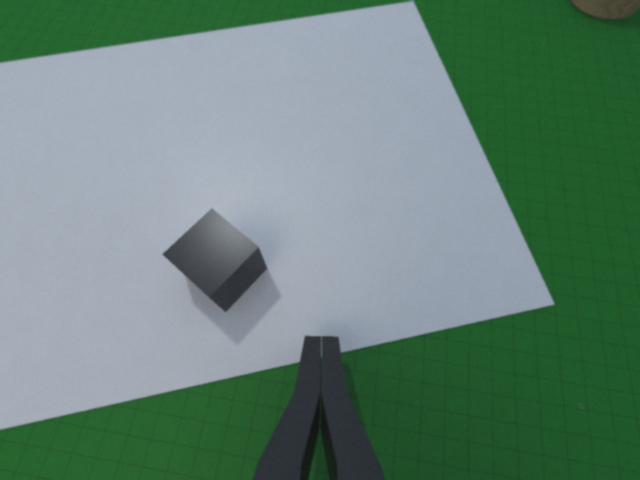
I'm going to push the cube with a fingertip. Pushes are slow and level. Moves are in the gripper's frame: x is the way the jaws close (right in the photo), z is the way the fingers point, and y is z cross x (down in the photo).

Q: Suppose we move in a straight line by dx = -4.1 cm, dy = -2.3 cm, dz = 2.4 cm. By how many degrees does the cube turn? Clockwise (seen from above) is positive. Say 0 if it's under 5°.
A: 0

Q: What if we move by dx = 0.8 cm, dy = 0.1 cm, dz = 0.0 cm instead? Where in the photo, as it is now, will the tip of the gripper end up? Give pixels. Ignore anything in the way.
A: (340, 355)
